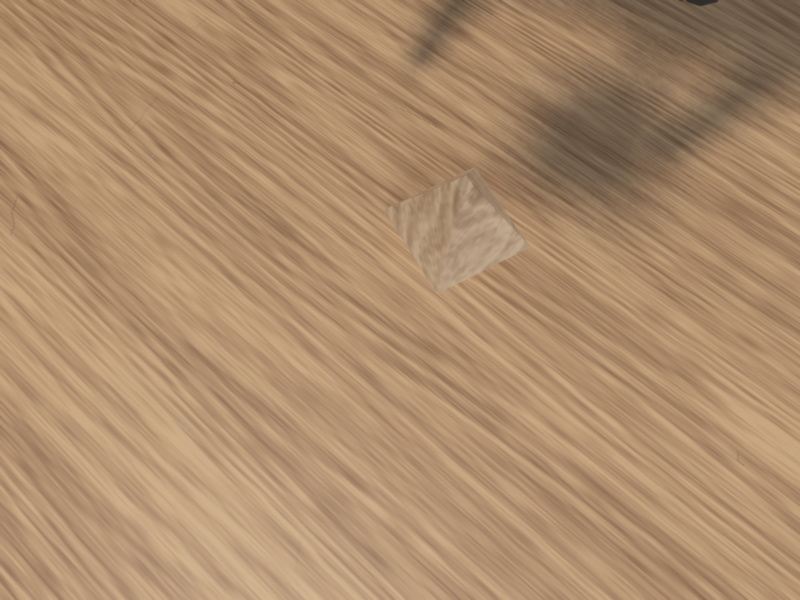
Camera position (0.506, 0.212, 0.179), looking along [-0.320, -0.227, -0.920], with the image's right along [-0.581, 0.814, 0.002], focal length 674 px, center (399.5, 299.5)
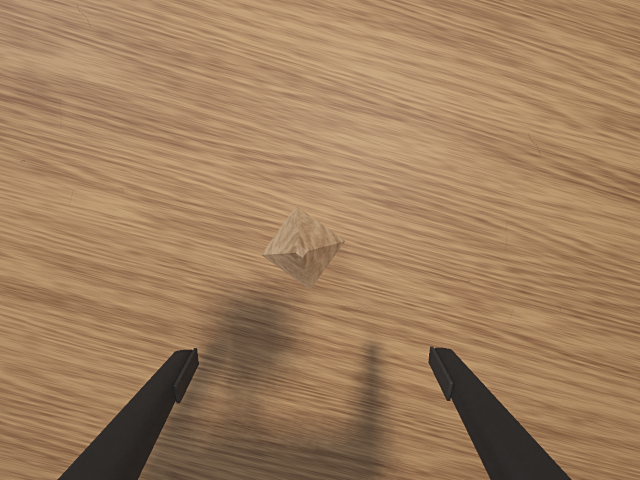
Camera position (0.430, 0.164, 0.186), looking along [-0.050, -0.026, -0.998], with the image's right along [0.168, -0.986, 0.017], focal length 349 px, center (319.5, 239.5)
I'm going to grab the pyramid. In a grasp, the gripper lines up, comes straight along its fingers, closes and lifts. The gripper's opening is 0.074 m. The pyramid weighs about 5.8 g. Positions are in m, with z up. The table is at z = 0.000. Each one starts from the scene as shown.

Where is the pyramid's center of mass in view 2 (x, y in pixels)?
(302, 249)

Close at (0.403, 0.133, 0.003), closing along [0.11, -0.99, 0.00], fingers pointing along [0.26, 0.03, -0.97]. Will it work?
No

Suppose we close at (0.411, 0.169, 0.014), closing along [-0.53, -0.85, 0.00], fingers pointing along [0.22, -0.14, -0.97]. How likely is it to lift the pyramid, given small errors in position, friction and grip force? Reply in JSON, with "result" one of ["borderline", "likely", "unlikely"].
{"result": "borderline"}
